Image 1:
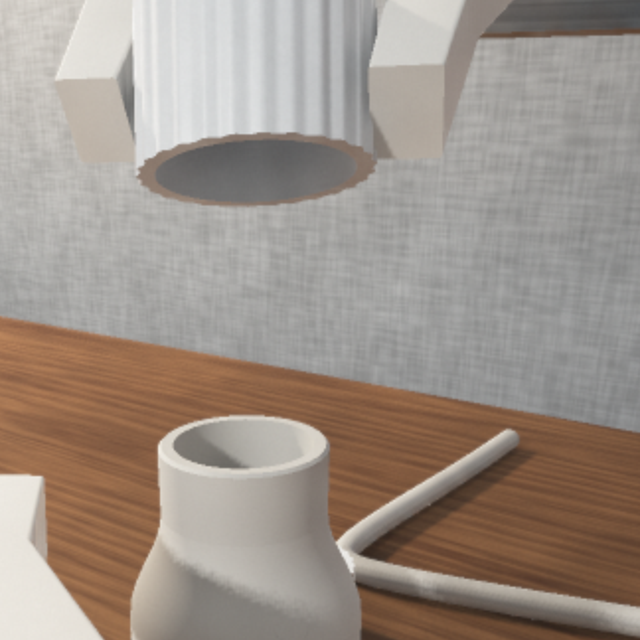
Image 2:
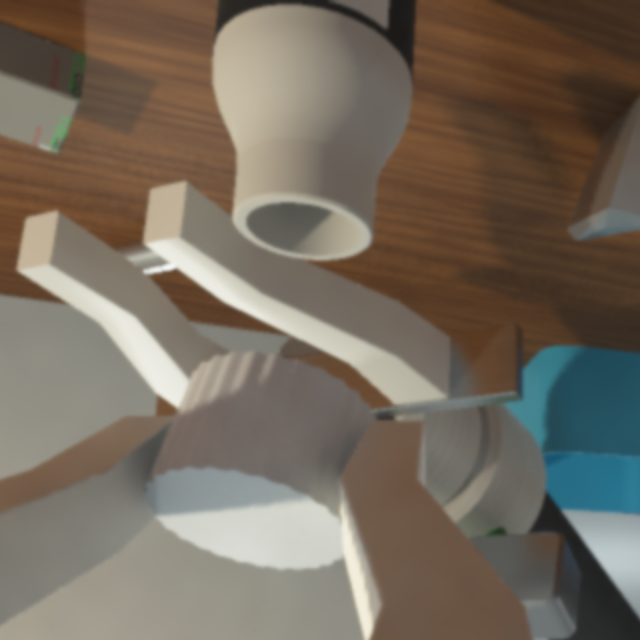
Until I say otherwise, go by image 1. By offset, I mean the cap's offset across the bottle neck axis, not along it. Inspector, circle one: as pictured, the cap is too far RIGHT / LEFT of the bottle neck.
Right
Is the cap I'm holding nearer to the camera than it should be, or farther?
It's farther than it should be.
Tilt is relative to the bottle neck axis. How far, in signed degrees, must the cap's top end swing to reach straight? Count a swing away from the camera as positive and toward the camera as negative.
-22°
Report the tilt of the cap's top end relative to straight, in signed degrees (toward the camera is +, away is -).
-22°
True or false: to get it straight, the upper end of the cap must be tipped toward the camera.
True
